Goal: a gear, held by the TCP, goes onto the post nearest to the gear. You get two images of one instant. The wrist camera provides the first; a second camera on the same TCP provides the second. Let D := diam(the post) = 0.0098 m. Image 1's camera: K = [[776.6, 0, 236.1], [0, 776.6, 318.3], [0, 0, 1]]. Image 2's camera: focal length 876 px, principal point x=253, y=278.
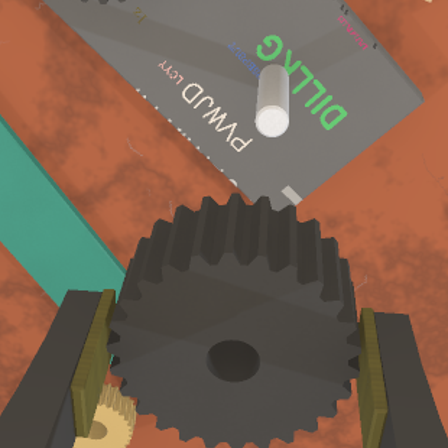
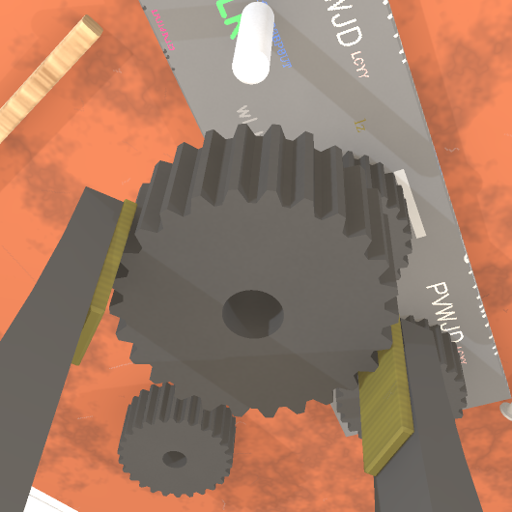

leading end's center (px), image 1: x=239, y=295
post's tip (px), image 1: x=271, y=122
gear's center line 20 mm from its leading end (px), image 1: x=233, y=355
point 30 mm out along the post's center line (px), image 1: x=269, y=167
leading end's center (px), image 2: x=259, y=240
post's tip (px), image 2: x=250, y=68
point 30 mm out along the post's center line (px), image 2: x=243, y=119
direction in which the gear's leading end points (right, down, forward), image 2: [0.05, -0.59, 0.80]
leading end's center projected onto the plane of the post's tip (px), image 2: x=275, y=62
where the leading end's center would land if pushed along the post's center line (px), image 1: x=253, y=135
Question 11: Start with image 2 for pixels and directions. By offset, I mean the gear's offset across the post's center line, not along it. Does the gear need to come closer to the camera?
No.
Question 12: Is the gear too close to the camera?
Yes.
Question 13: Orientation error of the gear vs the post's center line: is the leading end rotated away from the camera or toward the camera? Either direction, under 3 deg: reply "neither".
neither
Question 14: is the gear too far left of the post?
no
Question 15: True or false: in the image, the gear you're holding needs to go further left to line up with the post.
True
